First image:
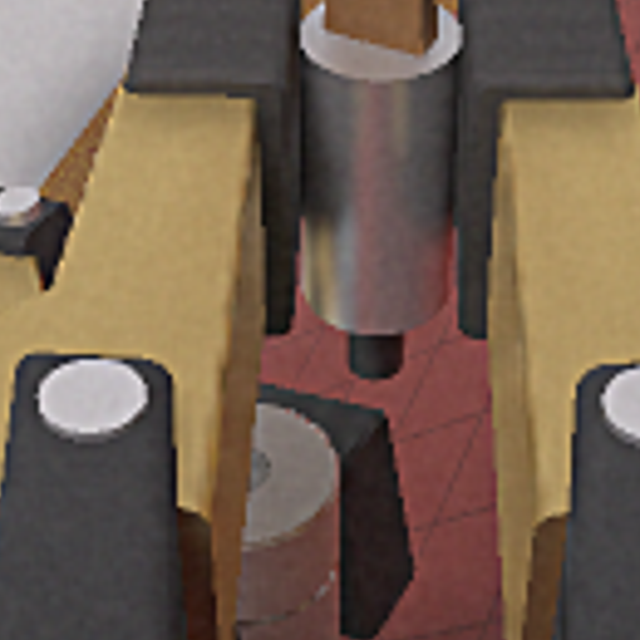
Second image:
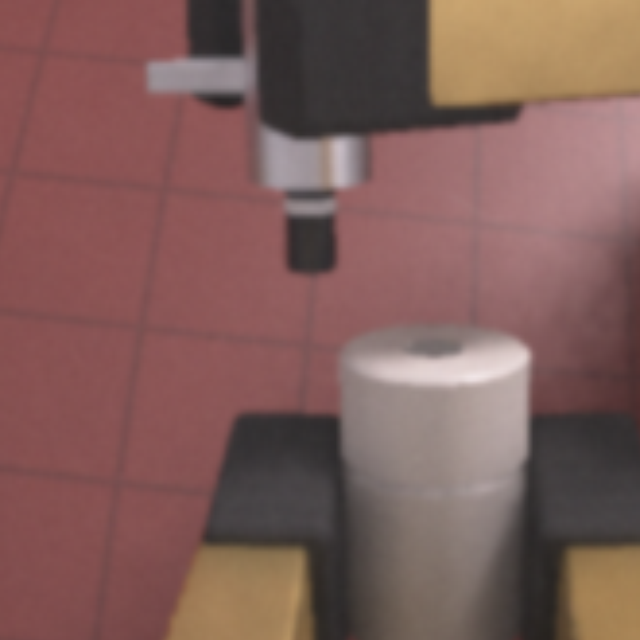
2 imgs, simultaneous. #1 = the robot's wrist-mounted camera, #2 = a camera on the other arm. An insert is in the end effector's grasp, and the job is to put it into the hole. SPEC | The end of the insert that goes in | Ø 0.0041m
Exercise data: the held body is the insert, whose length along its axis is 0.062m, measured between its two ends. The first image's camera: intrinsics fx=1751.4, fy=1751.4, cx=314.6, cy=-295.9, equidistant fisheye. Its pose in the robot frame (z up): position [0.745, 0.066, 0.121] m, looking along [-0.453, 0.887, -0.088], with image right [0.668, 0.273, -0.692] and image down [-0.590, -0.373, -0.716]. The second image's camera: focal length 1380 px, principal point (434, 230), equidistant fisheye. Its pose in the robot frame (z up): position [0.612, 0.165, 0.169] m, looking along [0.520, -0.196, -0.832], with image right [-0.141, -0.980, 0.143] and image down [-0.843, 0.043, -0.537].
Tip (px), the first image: (375, 361)
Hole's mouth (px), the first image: (236, 469)
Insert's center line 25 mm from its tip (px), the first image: (379, 74)
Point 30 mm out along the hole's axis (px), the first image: (218, 130)
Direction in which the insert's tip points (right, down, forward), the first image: [0.01, 0.92, 0.39]
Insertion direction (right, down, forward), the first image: [0.01, 0.92, 0.39]
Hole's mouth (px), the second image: (434, 348)
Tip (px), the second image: (311, 268)
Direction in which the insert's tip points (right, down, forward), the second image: [0.00, 0.98, 0.21]
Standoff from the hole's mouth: 4.8 mm
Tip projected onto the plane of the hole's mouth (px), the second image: (312, 327)
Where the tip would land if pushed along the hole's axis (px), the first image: (374, 408)

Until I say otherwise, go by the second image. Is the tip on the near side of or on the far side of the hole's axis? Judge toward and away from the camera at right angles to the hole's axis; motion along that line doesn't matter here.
Far side

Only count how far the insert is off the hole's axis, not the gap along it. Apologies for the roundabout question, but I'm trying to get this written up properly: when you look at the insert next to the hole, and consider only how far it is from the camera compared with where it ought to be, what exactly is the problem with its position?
It's too far from the camera

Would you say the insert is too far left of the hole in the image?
Yes

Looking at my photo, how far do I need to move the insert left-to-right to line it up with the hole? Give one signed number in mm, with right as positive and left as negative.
+9.5 mm

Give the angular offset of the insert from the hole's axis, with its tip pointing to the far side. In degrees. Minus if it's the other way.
0
